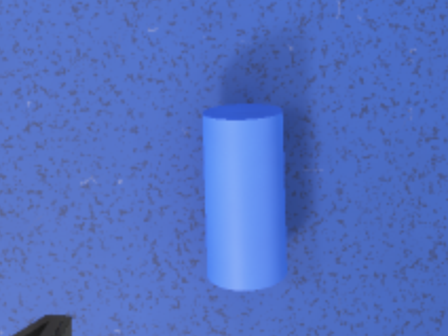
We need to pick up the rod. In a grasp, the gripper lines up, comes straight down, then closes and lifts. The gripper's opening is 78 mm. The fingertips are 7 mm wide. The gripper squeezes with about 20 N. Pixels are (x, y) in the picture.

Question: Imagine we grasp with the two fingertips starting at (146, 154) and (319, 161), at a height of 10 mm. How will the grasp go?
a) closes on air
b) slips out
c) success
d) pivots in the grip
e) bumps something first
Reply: c
